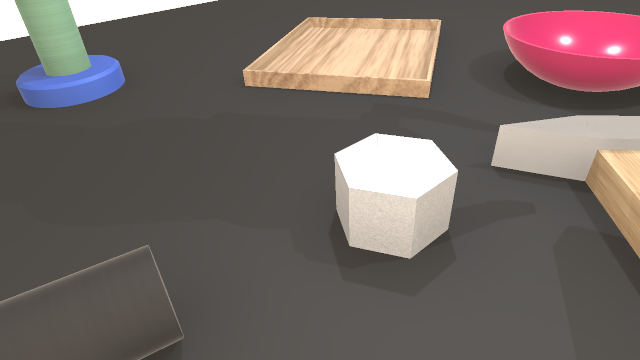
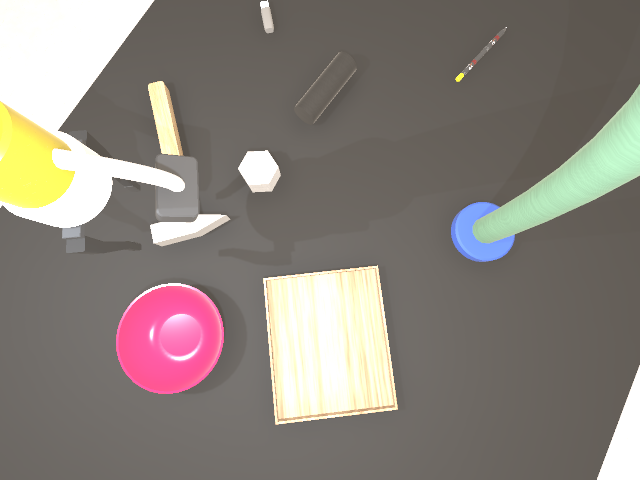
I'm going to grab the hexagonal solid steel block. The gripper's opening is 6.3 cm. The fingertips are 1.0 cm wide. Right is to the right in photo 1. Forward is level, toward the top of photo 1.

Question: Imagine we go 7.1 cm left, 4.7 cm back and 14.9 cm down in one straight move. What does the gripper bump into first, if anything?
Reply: The hammer
